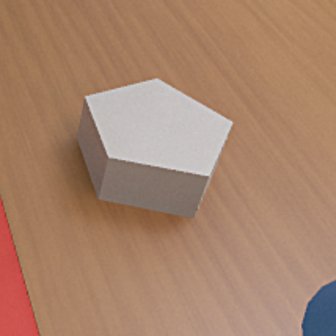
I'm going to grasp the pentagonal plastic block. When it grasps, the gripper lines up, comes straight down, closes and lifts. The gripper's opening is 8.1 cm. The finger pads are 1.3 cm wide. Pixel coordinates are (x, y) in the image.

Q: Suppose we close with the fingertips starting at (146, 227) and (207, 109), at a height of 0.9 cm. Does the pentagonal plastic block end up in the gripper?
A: Yes.
